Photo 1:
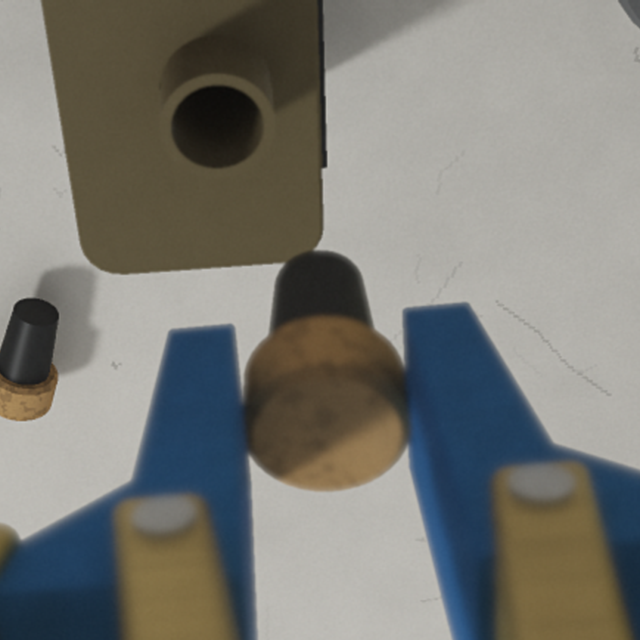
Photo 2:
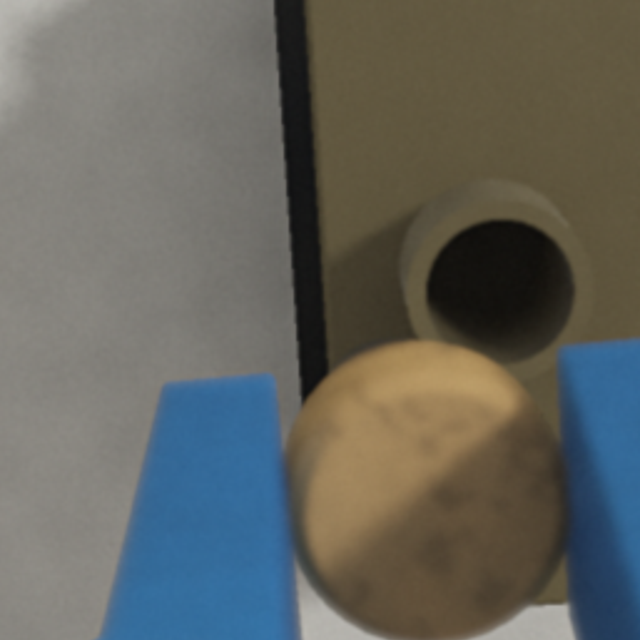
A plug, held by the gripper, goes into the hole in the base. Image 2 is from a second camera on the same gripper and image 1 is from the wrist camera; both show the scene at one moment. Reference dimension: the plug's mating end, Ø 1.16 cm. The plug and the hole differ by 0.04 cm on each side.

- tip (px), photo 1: [319, 287]
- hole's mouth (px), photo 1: [217, 127]
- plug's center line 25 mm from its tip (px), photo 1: [327, 436]
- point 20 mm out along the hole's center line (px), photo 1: [220, 205]
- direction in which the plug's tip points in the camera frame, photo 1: [0.03, -0.61, 0.79]
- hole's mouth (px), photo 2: [500, 292]
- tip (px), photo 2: [392, 410]
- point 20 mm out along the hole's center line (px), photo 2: [523, 342]
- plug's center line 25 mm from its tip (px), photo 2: [432, 514]
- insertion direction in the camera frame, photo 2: [0.02, -0.25, 0.97]
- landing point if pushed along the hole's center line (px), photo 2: [373, 299]
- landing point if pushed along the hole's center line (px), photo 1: [296, 122]
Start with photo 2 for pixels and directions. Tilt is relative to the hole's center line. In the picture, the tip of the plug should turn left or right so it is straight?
right
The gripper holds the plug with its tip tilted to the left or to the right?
The tip is tilted to the left.
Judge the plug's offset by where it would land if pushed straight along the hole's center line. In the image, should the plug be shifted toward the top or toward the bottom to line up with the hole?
Toward the top
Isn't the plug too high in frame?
No
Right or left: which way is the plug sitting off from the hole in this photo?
left
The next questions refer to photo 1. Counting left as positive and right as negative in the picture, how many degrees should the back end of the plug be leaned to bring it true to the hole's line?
-3°
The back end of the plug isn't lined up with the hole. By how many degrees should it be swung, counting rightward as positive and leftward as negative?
+3°
